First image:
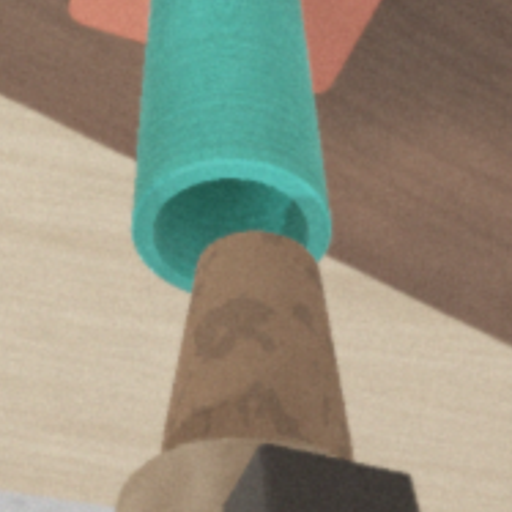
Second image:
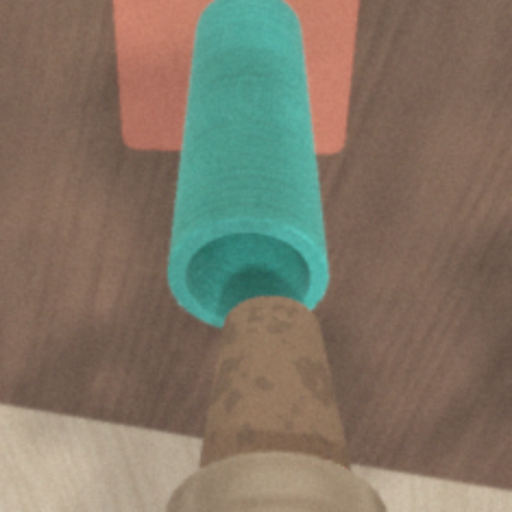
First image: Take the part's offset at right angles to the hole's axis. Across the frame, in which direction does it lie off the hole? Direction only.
right
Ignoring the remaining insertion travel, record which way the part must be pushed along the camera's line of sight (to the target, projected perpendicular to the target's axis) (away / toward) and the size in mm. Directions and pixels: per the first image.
Away, 2.2 mm
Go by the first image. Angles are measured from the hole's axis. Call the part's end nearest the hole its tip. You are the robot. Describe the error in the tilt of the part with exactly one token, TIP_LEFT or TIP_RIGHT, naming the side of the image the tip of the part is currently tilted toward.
TIP_RIGHT
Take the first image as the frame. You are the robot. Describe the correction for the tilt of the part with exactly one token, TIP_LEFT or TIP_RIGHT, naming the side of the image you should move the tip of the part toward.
TIP_LEFT
